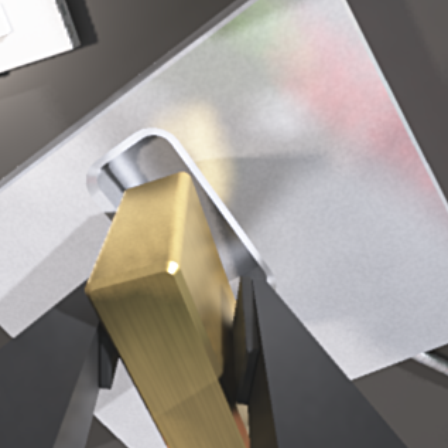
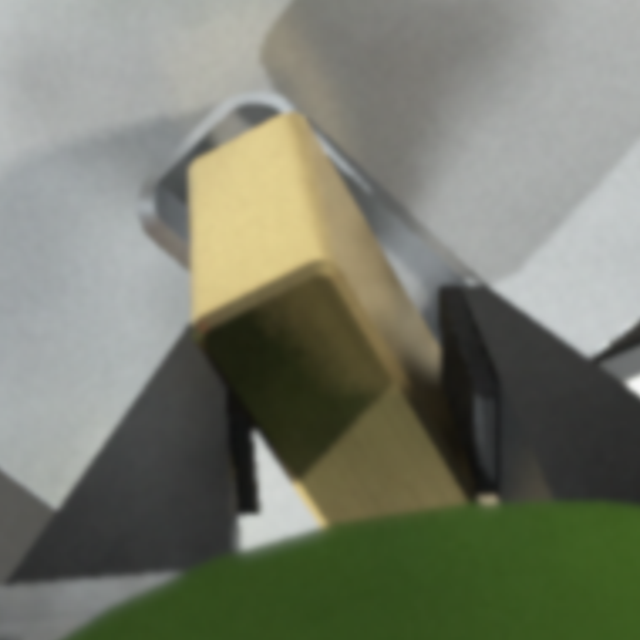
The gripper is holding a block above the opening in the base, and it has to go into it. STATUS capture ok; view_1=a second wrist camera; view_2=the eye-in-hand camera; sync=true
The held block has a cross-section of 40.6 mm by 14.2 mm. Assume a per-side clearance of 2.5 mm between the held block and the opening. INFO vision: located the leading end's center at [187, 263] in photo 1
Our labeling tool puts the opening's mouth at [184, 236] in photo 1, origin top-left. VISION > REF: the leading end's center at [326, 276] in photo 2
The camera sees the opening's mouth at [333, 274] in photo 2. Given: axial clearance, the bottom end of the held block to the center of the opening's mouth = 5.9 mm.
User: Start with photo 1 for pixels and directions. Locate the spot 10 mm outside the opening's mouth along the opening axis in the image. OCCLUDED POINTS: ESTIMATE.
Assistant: [180, 261]

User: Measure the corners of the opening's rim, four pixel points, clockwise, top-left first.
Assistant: [86, 178], [157, 129], [275, 290], [206, 323]

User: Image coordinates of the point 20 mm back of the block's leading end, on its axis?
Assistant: [182, 322]

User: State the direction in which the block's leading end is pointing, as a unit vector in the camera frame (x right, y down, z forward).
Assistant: [0.09, -0.49, 0.87]

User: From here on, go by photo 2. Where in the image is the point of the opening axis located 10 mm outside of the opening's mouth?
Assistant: [345, 316]

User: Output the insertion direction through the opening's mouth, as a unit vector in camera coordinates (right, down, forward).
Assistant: [0.01, -0.46, 0.89]

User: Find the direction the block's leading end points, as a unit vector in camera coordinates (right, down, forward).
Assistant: [0.03, -0.48, 0.88]

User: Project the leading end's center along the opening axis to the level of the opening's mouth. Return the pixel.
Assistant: [320, 253]

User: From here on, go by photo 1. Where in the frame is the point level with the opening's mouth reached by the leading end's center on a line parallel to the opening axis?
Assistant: [189, 249]

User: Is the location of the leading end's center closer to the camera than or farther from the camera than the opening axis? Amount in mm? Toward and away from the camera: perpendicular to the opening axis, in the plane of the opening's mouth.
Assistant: 2.9 mm farther

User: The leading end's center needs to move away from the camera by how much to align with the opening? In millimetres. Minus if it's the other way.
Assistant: -2.9

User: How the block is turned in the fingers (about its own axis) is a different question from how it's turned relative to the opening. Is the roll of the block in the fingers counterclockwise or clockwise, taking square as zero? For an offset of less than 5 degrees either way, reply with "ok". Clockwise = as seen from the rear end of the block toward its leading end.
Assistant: counterclockwise

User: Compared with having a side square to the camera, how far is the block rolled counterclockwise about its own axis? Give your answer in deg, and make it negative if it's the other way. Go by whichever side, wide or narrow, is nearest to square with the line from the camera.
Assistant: 23.6

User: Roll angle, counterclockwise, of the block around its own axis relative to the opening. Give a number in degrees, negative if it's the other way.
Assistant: -15.8

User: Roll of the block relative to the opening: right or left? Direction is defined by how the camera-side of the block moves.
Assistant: right

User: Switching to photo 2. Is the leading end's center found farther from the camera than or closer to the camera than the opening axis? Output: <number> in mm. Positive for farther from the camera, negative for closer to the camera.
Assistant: -3.2

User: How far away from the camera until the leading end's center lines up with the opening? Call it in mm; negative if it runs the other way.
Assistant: 3.2
